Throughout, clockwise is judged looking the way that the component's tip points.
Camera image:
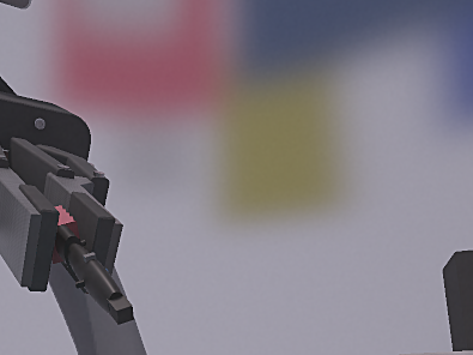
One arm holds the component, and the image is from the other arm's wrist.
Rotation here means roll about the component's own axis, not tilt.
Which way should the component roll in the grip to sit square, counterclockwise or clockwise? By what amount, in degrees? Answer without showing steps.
counterclockwise, 21.3 degrees
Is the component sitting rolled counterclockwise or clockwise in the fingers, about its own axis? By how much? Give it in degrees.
clockwise, 21.3 degrees
